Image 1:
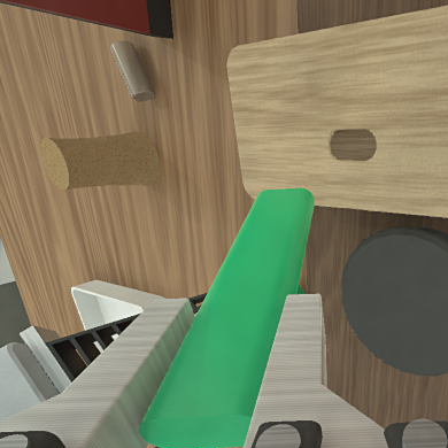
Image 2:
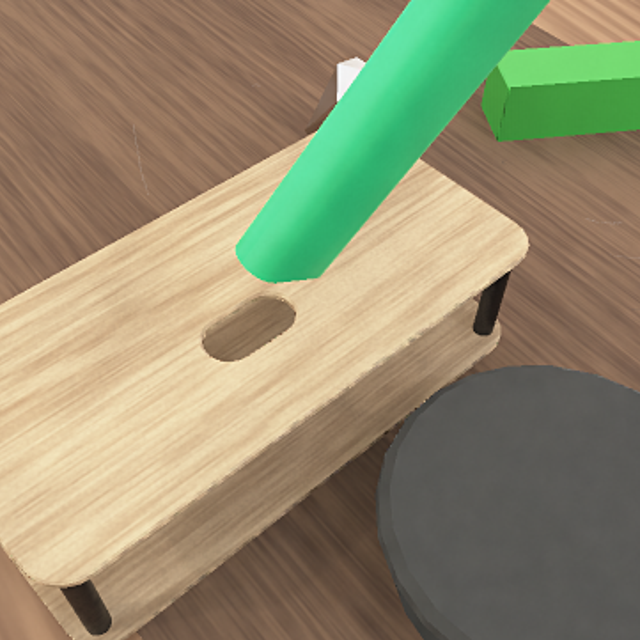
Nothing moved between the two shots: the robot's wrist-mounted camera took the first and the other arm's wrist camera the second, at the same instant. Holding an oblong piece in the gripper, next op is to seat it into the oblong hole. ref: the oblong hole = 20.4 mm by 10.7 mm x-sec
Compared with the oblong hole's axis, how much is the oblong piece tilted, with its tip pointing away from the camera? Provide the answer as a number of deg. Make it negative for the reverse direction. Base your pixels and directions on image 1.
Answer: 29
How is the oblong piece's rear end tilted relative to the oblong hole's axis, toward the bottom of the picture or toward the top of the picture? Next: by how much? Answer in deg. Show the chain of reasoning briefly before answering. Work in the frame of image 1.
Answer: Tip at [285, 201]
50 mm back along its center line: [247, 309]
If it were straight, that would be at [115, 240]
The difference has a component of 83.1 px toward the bottom of the picture
At about 4.95 px/mm, that's 83.1 / 4.95 = 16.8 mm
Its rear end leans asin(16.8 / 50) = 20° that way, so its tip points toward the top of the picture
=> down, 20°
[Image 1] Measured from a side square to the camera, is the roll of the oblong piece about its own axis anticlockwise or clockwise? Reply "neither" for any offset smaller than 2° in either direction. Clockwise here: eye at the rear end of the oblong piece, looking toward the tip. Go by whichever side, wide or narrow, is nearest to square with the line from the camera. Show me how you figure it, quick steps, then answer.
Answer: Across its tip, its midline runs from [257, 203] to [314, 199]
Square to the camera, that would run from [257, 190] to [312, 211]
So it's rolled about 28° anticlockwise
=> anticlockwise
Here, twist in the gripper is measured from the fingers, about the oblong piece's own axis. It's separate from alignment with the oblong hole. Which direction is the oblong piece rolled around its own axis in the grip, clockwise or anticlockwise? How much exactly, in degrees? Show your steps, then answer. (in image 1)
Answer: Across its tip, its midline runs from [257, 203] to [314, 199]
Square in the fingers, that would run from [257, 202] to [314, 200]
So it's rolled about 2° anticlockwise
=> anticlockwise, 2°
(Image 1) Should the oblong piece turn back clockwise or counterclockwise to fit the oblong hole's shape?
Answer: counterclockwise
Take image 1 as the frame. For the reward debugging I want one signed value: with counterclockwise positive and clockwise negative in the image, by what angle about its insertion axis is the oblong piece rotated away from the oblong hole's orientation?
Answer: -2°
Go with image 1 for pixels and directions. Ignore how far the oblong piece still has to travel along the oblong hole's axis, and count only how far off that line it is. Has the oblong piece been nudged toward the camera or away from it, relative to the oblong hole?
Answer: Away from it
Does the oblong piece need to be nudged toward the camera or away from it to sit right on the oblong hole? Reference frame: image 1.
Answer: Toward it
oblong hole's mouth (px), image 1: [350, 145]
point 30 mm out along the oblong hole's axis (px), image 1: [296, 147]
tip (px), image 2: [281, 260]
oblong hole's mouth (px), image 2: [249, 325]
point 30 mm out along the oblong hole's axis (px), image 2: [239, 203]
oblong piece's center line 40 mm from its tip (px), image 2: [458, 31]
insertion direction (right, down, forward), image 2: [-0.02, 0.56, 0.83]
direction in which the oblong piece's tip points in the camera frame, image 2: [-0.57, 0.57, 0.59]
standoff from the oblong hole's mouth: 31.7 mm
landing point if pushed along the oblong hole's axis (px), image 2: [284, 386]
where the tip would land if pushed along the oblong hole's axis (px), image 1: [342, 188]
